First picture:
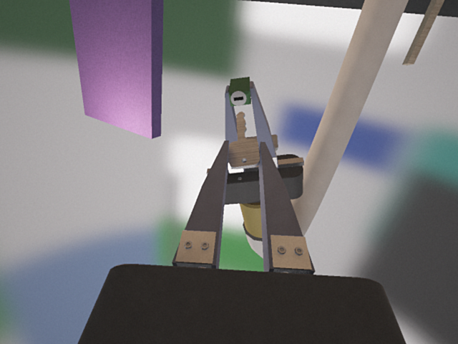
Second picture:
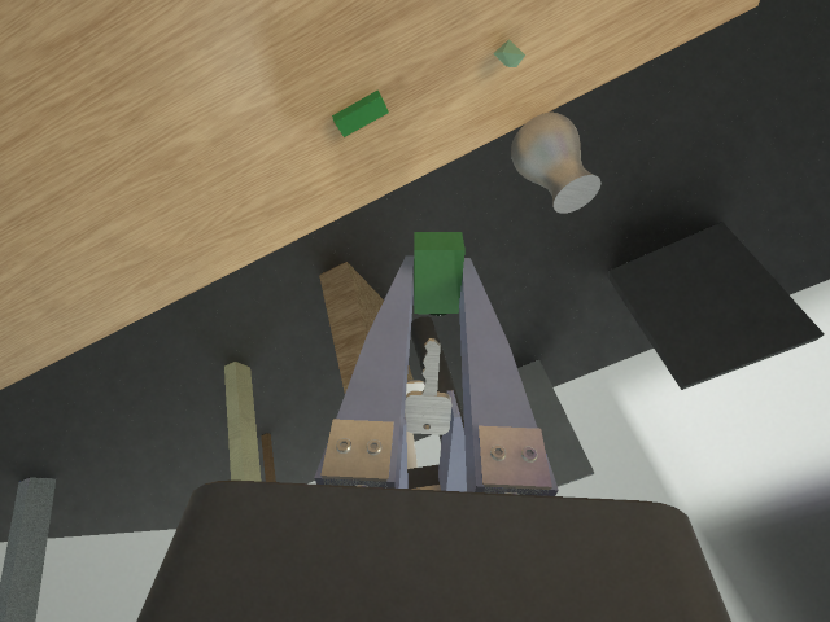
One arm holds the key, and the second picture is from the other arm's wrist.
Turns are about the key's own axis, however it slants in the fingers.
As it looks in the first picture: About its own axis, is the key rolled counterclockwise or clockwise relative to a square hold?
Counterclockwise

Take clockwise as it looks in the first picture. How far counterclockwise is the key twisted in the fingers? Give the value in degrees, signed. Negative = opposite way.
12
